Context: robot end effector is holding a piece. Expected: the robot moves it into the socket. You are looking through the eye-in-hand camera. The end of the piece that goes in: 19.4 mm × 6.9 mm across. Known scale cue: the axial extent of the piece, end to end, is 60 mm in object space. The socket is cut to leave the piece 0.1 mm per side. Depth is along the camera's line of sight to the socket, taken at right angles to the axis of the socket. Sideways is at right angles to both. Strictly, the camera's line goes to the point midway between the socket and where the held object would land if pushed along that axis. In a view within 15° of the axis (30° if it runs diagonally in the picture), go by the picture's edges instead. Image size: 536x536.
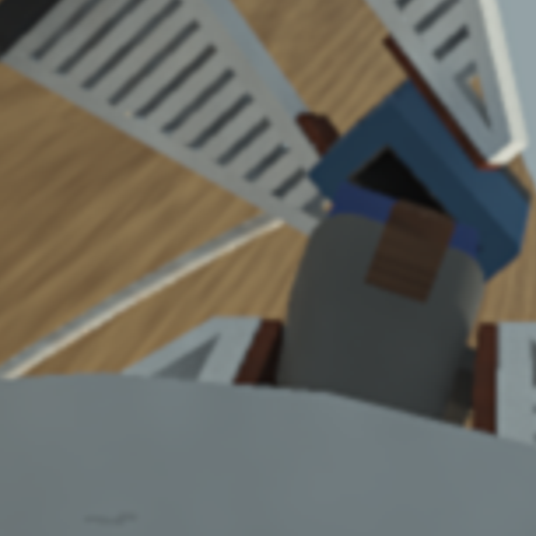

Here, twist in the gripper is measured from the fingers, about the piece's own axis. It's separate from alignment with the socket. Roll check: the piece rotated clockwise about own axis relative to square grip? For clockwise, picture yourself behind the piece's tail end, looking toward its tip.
Yes
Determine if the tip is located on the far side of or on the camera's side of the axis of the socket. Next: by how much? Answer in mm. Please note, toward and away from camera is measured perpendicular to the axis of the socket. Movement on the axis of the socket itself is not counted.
Camera's side, 2.2 mm
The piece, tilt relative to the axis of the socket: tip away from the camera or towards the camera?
Towards
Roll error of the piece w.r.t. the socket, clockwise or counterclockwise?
Counterclockwise
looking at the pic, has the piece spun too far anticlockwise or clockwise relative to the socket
anticlockwise
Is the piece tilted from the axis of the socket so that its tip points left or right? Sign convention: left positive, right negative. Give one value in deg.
6
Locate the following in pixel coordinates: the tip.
[402, 226]
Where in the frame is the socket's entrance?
[414, 213]
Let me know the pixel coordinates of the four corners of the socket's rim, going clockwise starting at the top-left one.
[351, 178], [387, 148], [477, 248], [441, 277]
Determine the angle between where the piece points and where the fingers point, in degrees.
0 degrees
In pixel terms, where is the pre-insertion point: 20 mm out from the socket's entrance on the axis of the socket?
[391, 257]
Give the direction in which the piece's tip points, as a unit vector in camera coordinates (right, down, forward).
[-0.01, -0.34, 0.94]
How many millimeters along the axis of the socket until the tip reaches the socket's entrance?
13.7 mm
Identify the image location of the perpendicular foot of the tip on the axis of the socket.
[399, 242]
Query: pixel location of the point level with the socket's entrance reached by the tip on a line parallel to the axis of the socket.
[417, 199]
